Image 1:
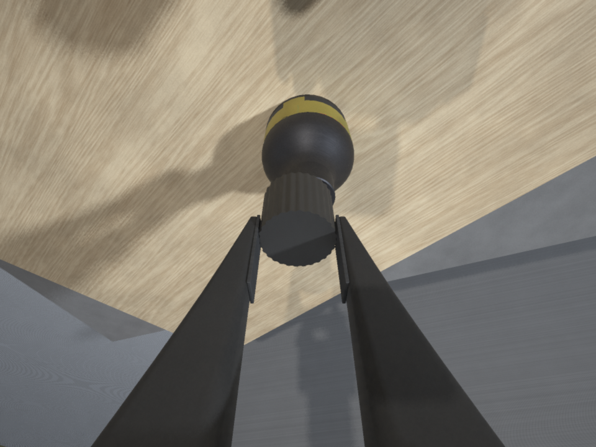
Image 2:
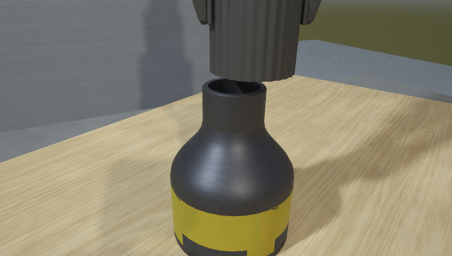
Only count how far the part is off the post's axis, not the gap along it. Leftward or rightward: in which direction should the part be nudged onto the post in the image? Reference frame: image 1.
Rightward
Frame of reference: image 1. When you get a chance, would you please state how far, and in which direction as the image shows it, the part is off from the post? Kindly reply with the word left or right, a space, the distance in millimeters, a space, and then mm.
left 6.3 mm
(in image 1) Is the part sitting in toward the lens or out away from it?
in
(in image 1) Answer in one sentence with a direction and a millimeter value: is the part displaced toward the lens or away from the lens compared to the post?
It is displaced 4.0 mm toward the lens.
